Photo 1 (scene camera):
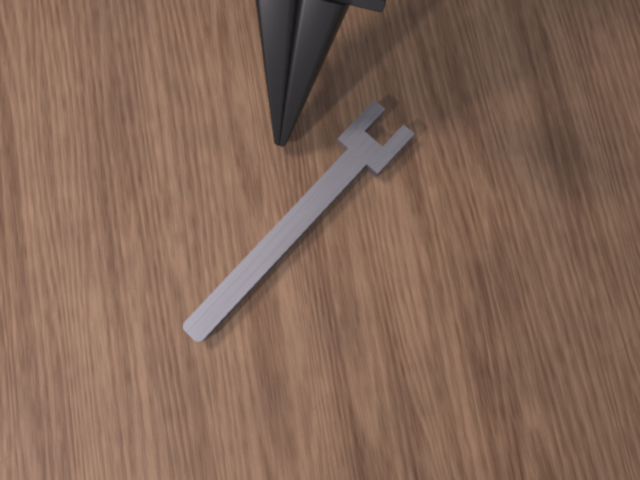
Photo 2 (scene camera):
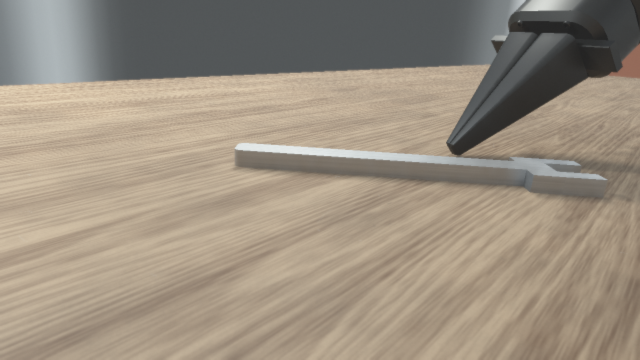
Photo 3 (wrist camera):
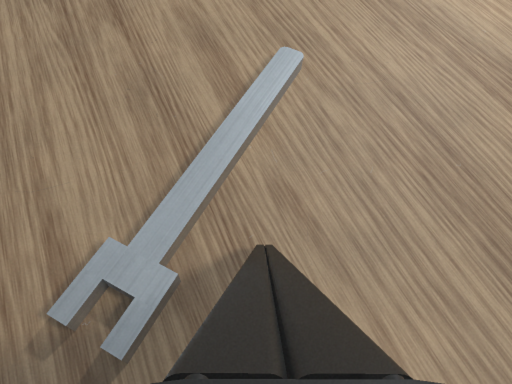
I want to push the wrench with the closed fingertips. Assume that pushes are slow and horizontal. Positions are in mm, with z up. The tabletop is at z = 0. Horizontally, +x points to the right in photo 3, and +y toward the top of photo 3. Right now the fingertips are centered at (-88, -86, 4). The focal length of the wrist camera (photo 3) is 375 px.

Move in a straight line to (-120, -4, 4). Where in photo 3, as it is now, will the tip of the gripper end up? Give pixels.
(204, 110)

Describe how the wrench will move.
It slides, and turns counterclockwise by about 20° (seen from above).
